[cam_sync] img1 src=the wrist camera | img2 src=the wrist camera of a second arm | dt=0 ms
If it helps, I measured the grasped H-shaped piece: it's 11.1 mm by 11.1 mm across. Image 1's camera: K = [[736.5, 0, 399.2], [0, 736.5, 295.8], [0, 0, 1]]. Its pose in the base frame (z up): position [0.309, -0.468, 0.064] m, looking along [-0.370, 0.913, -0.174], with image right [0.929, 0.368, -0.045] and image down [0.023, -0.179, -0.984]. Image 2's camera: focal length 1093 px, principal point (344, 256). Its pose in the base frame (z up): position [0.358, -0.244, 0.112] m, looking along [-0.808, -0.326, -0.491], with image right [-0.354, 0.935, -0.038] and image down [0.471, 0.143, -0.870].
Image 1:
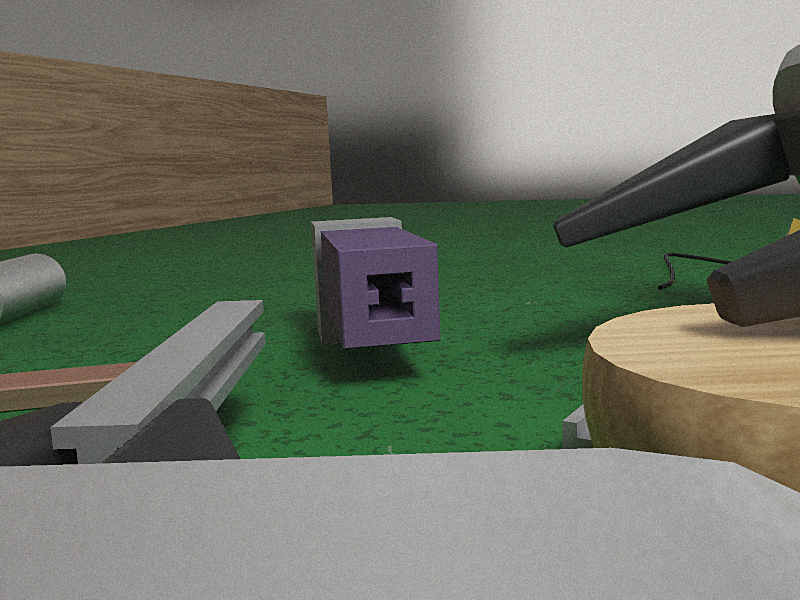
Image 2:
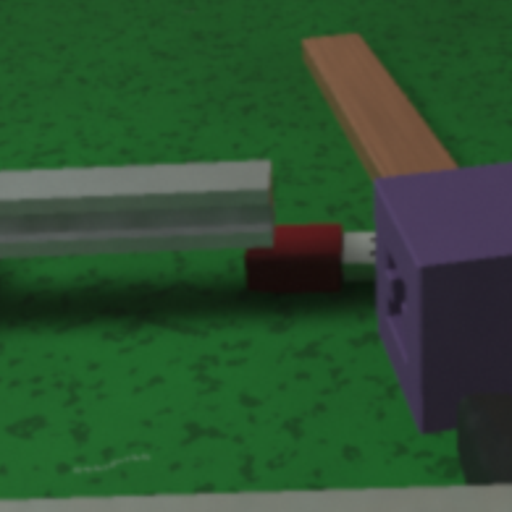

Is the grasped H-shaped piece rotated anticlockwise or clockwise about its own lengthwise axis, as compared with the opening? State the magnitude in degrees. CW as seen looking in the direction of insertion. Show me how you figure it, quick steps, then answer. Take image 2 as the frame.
Across its leading end, its midline runs from (269, 174) to (274, 231)
Matched to the opening, that would run from (269, 173) to (274, 231)
So it's rolled about 1° clockwise
Final answer: 1° clockwise
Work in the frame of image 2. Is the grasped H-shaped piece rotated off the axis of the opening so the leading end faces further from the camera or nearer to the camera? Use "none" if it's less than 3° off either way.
nearer
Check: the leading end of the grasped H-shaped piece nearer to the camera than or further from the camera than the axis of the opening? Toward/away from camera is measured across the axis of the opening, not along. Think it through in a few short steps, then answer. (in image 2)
Image 2: leading end at (271, 203), opening at (395, 302)
Image 1: leading end at (241, 322), opening at (390, 296)
Let g be the gap along the axis, d the offset away from image 2's camera, and s the offset downward in image 2
s ≈ -17.9 mm
In image 2 it looks 18.7 mm out along the axis: 0.98 g + 0.19 d + 0.01 s = 18.7
In image 1 it looks -30.5 mm across the axis (right is positive): -0.98 d - 0.21 s = -30.5
Solving: g = 12.5 mm, d = 35.0 mm
Final answer: further
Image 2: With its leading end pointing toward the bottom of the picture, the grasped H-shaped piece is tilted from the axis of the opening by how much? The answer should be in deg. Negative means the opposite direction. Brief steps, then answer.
Leading end at (271, 203)
30 mm back along its center line: (97, 210)
If it were straight, that would be at (95, 224)
The difference has a component of 14.7 px toward the top of the picture
At about 5.85 px/mm, that's 14.7 / 5.85 = 2.5 mm
Its back end leans asin(2.5 / 30) = 5° that way, so its leading end points toward the bottom of the picture
Final answer: 5
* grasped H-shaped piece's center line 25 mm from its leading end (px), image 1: (217, 347)
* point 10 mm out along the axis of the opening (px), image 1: (396, 303)
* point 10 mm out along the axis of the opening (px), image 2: (326, 312)
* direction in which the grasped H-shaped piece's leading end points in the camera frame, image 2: [1.00, -0.04, 0.00]
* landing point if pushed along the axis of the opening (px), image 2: (343, 194)
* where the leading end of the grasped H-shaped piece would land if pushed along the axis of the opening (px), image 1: (243, 313)
